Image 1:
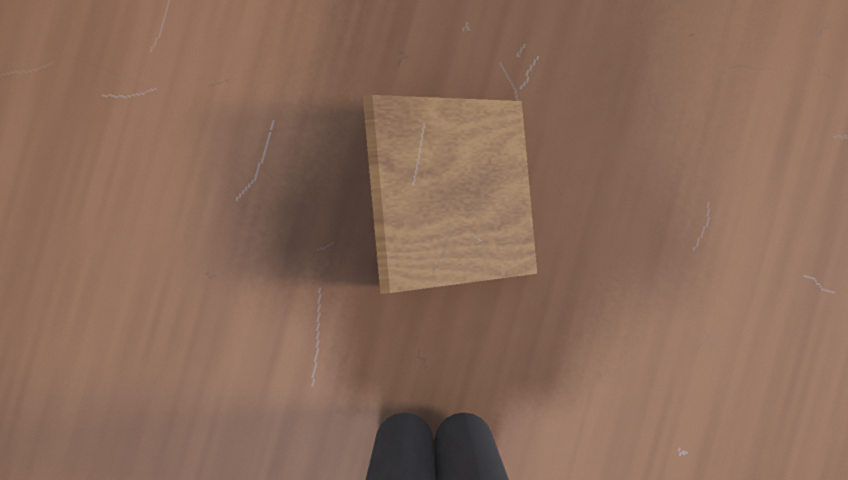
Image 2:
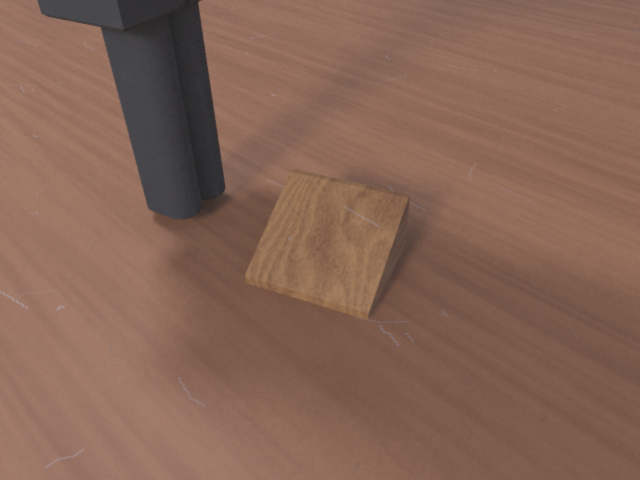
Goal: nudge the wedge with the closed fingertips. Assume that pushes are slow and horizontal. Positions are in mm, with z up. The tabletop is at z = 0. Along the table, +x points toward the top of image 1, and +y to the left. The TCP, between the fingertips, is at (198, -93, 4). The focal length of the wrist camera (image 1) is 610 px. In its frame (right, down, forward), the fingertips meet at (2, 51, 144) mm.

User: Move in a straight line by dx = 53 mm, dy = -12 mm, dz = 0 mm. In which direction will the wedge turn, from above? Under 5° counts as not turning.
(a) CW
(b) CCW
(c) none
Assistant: b

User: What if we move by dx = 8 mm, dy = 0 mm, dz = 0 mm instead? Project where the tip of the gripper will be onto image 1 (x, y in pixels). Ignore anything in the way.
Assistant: (434, 422)

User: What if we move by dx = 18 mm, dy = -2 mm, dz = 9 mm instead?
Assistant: (445, 389)
